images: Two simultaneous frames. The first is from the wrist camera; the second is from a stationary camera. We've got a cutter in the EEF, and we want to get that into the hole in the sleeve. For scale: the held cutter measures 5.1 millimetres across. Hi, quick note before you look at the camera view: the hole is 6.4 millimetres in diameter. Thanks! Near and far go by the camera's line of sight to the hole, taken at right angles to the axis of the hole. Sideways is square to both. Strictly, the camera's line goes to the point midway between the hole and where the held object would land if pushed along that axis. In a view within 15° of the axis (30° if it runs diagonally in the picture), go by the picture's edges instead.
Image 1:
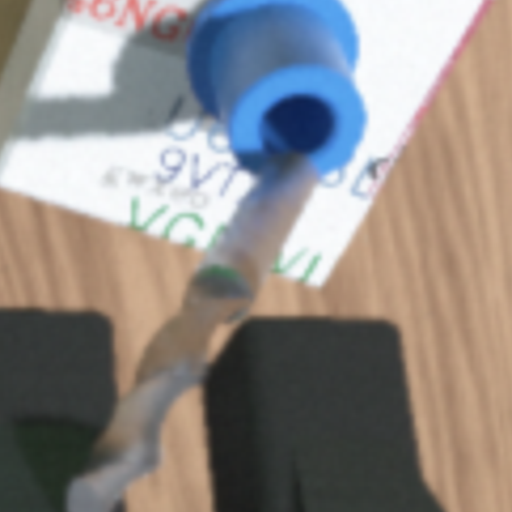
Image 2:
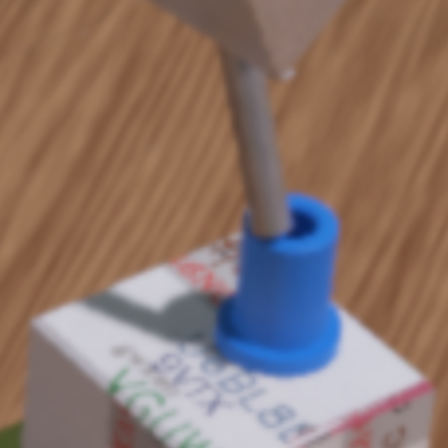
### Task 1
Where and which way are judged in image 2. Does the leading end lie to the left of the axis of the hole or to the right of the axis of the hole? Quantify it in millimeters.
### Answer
Left, 2.1 mm
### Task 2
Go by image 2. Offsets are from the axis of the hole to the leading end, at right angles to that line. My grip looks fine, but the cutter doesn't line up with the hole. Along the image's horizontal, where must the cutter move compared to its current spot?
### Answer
To the right of it.
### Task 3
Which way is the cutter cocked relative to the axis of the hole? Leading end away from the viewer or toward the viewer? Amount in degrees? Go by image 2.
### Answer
Toward, 13.8°
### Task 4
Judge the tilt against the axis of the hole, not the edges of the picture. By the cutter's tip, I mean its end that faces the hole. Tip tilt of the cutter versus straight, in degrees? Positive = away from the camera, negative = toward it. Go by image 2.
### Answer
-13.8°
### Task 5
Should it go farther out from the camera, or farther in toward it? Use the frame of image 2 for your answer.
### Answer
Farther out from the camera, 3.7 mm.
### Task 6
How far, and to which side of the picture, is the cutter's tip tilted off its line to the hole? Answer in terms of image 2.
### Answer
15.3° to the right
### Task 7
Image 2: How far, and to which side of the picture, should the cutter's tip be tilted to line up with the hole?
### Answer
15.3° to the left
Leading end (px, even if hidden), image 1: (290, 176)
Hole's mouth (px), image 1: (296, 129)
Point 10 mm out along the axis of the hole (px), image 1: (314, 180)
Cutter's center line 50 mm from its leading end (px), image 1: (131, 441)
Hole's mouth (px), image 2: (290, 220)
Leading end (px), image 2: (272, 231)
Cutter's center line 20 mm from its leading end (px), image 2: (245, 81)
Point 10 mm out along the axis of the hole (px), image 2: (298, 155)
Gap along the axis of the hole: 0.9 mm
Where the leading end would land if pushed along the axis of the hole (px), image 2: (272, 237)
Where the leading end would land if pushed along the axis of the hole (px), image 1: (289, 172)
